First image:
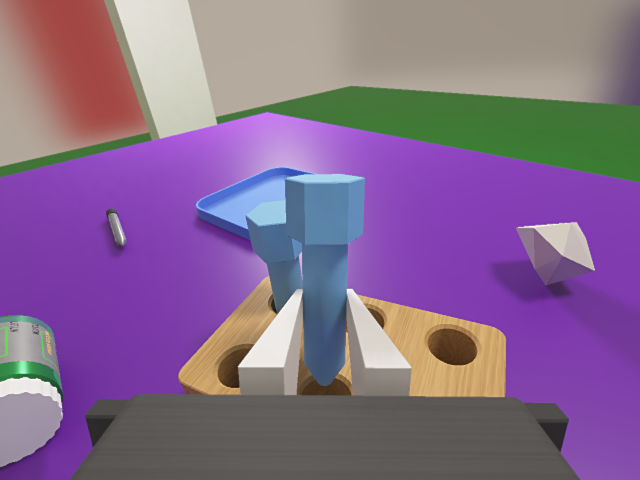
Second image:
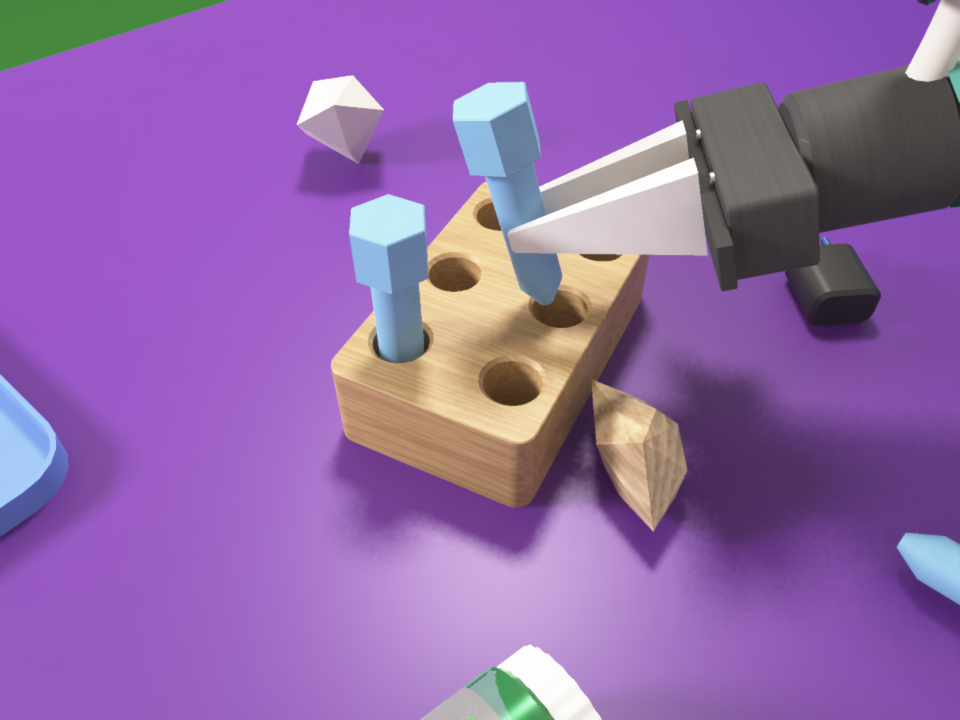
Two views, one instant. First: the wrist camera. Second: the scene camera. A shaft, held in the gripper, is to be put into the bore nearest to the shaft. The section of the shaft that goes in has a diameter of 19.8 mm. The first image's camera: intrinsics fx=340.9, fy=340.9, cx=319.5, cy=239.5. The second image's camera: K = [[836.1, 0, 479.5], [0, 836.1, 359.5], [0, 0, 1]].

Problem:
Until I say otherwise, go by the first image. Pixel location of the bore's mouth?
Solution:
(325, 397)
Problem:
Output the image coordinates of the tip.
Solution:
(324, 381)
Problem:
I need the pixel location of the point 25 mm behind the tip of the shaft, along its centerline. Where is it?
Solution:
(324, 335)
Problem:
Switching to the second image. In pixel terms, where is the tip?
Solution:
(546, 300)
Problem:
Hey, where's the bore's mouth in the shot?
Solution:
(560, 305)
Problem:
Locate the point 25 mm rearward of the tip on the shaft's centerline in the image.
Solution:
(533, 255)
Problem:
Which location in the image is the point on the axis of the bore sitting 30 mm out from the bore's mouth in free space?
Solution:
(564, 254)
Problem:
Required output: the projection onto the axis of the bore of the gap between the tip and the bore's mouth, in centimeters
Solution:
0.3
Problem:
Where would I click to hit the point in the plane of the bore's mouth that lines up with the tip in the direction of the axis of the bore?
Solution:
(546, 305)
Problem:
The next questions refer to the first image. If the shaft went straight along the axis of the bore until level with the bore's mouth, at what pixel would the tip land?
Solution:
(325, 385)
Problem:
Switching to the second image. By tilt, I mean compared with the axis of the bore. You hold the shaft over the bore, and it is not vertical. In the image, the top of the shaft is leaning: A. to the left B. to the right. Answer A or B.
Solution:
A
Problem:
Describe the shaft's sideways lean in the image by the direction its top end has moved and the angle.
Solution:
Left, 16°
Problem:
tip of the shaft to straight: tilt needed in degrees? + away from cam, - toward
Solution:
+3°
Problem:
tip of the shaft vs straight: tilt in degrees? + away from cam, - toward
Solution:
-3°
